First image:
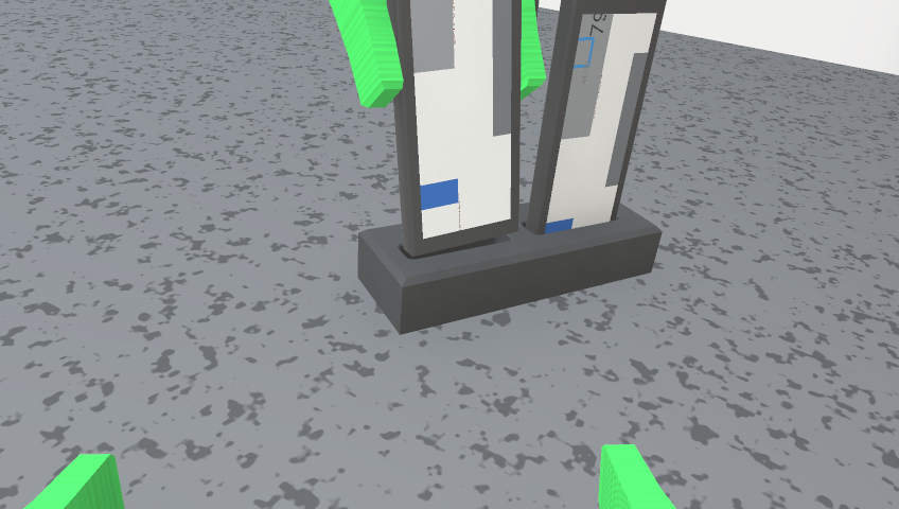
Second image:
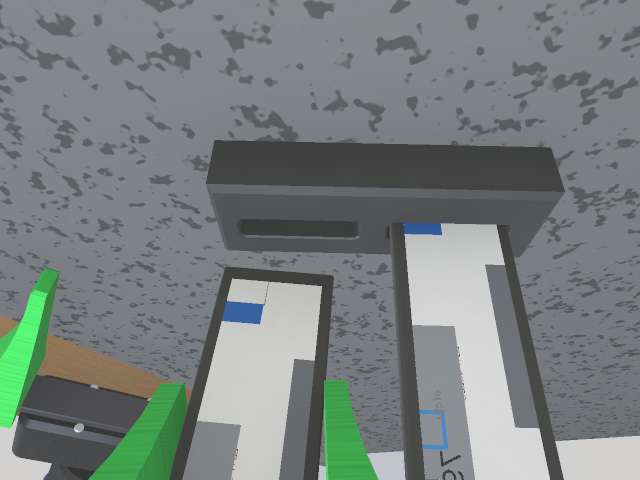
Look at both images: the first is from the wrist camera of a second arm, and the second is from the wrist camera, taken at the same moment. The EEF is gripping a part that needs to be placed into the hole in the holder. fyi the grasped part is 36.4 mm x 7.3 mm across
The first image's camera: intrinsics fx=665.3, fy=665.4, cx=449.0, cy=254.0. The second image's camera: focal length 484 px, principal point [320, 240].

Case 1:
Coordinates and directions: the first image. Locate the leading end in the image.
[462, 240]
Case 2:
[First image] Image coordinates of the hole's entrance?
[456, 242]
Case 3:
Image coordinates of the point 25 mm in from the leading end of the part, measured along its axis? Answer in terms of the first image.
[460, 159]
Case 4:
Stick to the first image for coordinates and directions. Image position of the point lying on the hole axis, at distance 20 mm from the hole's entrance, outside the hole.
[462, 186]
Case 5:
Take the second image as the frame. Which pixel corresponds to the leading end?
[279, 276]
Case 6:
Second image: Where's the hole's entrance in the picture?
[299, 229]
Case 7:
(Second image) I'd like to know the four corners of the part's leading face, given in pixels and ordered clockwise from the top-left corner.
[224, 265], [334, 274], [333, 287], [226, 278]
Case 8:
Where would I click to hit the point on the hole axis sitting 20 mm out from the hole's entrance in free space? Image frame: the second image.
[296, 285]
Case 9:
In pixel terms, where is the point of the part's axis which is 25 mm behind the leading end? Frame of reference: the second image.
[268, 343]
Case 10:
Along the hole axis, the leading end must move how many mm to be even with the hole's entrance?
9.6 mm
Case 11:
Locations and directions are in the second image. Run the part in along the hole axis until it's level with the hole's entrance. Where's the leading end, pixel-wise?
[281, 252]
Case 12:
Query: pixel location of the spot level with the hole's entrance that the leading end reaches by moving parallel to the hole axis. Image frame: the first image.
[459, 267]
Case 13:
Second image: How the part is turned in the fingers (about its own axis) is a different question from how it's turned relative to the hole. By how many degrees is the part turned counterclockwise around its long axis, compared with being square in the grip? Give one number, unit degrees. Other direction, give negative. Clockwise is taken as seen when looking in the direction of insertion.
-2
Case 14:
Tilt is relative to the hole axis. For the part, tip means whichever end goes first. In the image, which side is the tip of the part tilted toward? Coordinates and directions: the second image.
Right
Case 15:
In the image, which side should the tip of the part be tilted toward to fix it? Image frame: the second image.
Left
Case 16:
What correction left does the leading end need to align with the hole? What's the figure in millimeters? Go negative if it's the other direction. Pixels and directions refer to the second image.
-5.5
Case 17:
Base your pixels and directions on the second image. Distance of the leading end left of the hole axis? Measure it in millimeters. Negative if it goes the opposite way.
5.5
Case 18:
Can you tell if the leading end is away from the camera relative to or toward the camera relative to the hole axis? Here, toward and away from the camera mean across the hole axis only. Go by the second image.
Away
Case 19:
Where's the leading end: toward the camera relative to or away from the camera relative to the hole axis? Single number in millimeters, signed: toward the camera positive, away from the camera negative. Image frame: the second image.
-14.7
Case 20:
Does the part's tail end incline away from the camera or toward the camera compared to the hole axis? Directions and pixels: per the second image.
Toward
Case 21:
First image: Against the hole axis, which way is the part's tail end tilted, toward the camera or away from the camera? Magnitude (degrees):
5° away
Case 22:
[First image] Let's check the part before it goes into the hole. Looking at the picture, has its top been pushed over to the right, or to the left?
Left
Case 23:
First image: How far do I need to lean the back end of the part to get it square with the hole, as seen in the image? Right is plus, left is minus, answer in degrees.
7°
